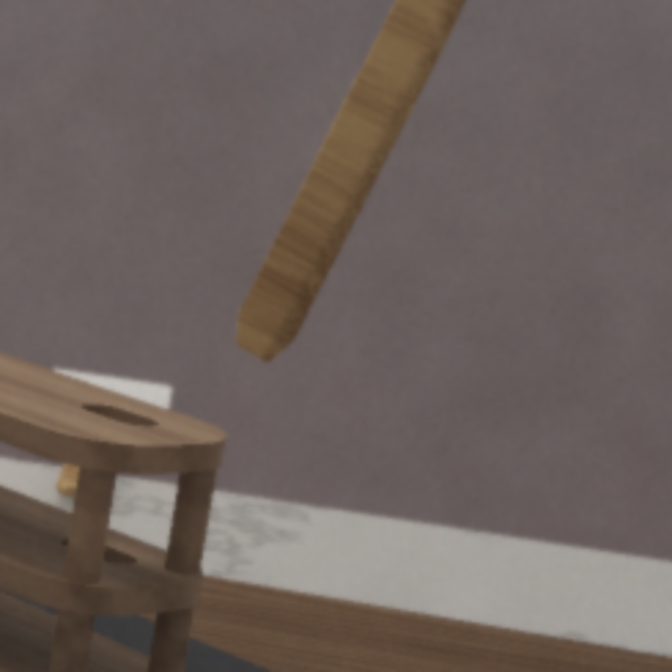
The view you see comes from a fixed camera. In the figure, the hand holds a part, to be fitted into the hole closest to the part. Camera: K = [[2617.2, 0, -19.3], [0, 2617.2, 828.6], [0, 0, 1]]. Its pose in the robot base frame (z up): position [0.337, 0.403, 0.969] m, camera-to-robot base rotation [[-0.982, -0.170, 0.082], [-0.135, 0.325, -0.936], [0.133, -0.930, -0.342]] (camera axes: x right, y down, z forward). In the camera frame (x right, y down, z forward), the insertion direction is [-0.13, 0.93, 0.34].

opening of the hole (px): (119, 415)
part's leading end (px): (252, 353)
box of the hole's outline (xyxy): [81, 404, 158, 425]
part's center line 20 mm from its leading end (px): (322, 215)
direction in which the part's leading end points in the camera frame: [-0.43, 0.86, 0.28]
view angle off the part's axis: 85 degrees
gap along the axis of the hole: 0.0112 m
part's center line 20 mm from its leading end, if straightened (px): (277, 202)
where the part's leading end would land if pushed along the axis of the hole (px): (238, 435)
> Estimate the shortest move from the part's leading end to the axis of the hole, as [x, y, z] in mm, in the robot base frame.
[16.4, -1.1, 0.0]
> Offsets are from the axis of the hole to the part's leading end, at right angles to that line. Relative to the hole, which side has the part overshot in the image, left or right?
Right
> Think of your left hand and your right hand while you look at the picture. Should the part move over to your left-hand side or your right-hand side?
It should move over to the left-hand side.
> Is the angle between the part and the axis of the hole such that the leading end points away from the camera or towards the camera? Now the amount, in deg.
4 degrees towards
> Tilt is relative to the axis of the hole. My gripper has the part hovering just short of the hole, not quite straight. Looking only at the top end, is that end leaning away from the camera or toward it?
Away from the camera.
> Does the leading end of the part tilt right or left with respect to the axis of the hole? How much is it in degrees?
18 degrees left
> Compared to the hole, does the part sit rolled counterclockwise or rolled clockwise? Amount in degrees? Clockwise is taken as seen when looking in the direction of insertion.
2 degrees counterclockwise
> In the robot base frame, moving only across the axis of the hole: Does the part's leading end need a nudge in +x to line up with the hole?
yes
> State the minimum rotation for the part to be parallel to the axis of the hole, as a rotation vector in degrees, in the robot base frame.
[-4, 18, 0]
